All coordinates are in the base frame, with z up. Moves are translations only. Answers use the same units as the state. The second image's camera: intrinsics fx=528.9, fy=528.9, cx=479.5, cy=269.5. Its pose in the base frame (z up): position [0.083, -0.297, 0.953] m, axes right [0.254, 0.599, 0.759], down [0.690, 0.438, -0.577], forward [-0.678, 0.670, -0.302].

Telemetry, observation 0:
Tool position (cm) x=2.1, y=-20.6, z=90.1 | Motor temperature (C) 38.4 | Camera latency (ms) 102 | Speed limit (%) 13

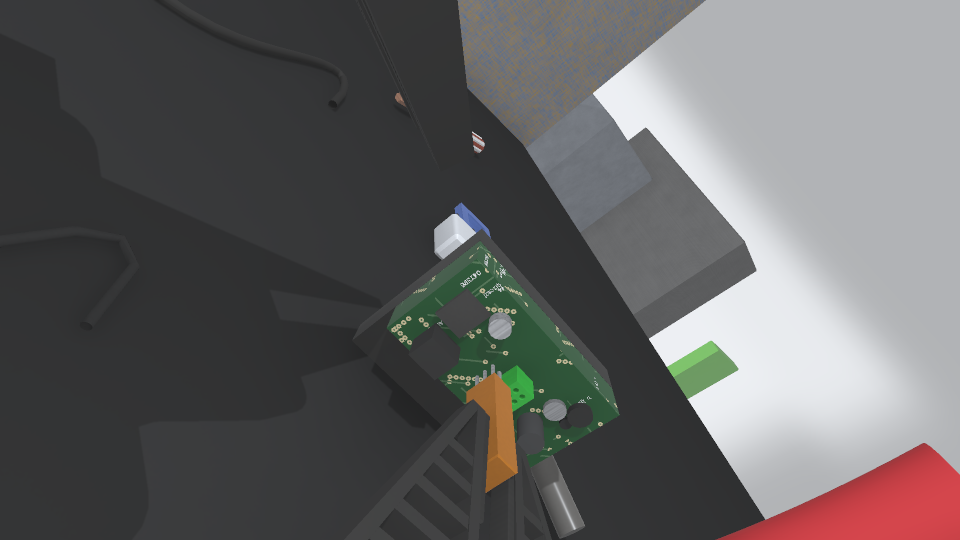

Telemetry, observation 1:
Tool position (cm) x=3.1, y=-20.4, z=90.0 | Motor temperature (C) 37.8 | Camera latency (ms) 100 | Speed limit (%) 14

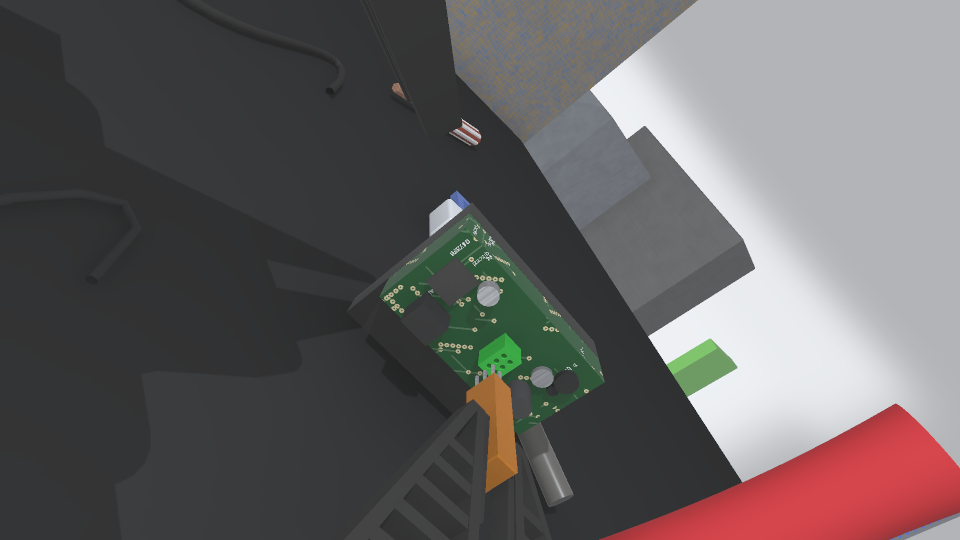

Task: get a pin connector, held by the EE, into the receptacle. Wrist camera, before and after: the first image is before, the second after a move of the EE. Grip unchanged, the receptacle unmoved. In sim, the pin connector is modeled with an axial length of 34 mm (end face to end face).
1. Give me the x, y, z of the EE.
x=3.1, y=-20.4, z=90.0
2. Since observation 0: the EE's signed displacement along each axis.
x=1.0, y=0.2, z=-0.1
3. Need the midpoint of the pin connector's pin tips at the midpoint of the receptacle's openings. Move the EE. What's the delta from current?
x=-0.6, y=0.8, z=0.0
